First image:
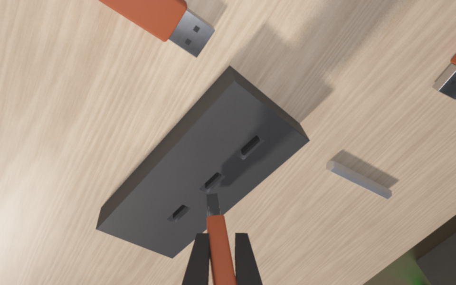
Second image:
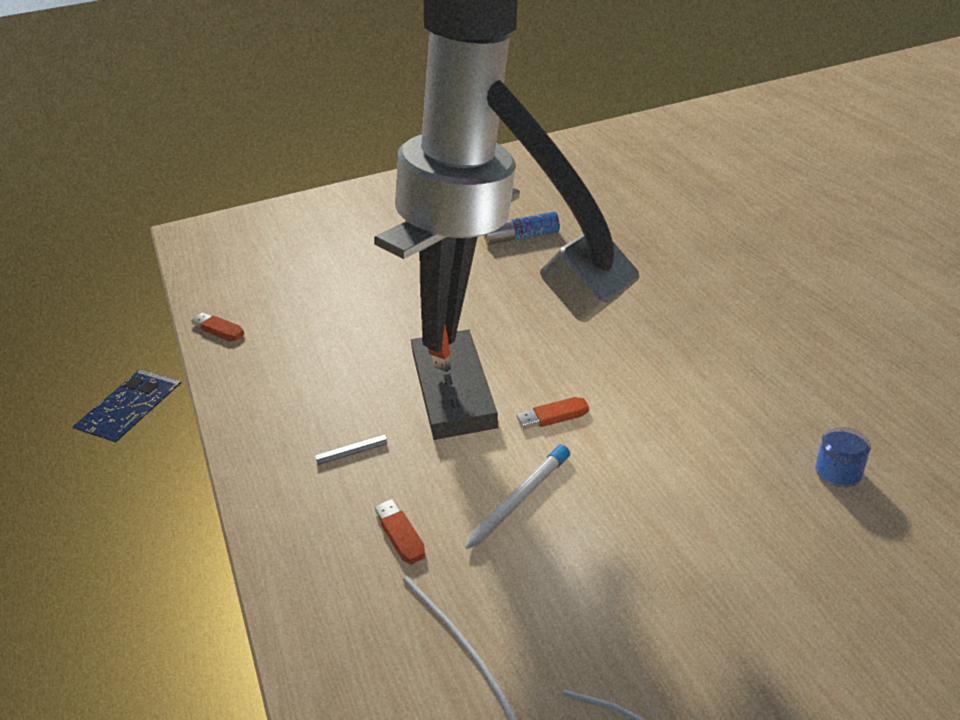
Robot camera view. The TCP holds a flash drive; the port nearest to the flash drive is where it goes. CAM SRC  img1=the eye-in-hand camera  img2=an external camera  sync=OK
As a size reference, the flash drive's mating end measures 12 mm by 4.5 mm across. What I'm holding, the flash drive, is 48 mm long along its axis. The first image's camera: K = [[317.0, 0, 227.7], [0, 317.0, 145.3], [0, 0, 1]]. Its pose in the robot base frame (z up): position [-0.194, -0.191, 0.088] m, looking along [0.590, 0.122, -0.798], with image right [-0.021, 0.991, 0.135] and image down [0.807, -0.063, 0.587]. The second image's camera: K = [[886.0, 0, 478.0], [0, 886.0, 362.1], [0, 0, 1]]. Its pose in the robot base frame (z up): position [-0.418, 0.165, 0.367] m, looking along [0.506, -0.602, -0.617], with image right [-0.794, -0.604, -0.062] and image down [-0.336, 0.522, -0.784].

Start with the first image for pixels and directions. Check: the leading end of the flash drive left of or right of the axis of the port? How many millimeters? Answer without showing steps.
left, 1 mm

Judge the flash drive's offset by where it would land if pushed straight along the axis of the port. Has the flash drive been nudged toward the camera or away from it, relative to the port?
Away from it

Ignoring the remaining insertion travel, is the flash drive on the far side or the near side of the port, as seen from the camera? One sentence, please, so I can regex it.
It is on the far side.

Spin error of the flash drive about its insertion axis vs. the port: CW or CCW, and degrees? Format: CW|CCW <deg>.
CCW 41.3

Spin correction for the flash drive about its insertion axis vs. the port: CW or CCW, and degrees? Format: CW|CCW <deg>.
CW 41.3

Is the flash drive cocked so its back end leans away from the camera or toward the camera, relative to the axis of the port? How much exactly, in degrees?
away, 3.8 deg

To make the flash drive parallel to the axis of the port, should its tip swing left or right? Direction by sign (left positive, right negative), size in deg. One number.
-1.0

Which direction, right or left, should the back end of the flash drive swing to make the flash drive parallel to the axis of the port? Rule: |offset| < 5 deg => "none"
none

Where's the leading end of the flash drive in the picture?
[211, 202]

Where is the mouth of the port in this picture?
[212, 182]

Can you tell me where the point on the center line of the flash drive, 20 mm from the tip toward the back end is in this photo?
[217, 242]

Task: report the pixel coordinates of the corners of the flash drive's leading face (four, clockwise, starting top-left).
[206, 193], [217, 192], [216, 210], [206, 212]

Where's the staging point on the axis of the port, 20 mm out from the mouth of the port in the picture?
[216, 217]

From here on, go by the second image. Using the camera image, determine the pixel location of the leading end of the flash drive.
[442, 368]

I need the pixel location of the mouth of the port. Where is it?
[448, 379]

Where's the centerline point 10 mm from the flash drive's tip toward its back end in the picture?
[440, 356]

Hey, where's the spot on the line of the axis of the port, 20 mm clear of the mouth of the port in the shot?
[445, 356]

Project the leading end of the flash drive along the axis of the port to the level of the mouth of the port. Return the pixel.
[443, 376]

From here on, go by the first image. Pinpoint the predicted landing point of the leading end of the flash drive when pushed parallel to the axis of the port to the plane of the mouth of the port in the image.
[210, 191]
